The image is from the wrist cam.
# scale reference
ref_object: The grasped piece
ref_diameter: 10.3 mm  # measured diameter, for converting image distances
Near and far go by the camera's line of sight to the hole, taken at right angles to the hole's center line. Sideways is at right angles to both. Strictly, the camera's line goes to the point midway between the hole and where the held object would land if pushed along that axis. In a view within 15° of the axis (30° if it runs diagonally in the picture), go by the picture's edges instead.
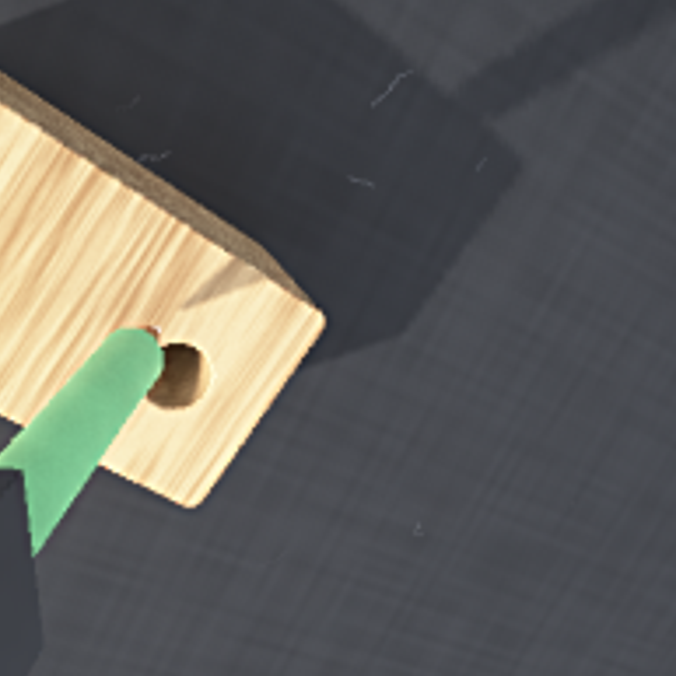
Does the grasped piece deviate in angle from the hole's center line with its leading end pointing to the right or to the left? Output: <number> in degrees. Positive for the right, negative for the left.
+18
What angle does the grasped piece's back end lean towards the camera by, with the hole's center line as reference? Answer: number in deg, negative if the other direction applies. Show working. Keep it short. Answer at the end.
Leading end at (155, 327)
50 mm back along its center line: (84, 418)
If it were straight, that would be at (221, 444)
The difference has a component of 75.4 px nearer to the camera
At about 6.27 px/mm, that's 75.4 / 6.27 = 12.0 mm
Its back end leans asin(12.0 / 50) = 14° that way, so its leading end points further from the camera
So: +14
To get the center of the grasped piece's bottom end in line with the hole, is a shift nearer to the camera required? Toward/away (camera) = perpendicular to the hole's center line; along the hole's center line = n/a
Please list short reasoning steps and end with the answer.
Leading end at (155, 327), hole at (177, 377)
Gap along the axis ≈ 4.2 mm
Pushed straight in, it lands at (151, 319)
Its miss has a component of 62.9 px nearer to the camera
Scale that way ≈ 5.06 px/mm
Offset = 62.9 / 5.06 = 12.4 mm
So: No
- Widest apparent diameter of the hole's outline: 71 px
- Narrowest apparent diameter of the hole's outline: 65 px
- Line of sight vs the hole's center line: 25°
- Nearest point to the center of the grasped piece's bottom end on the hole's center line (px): (181, 385)
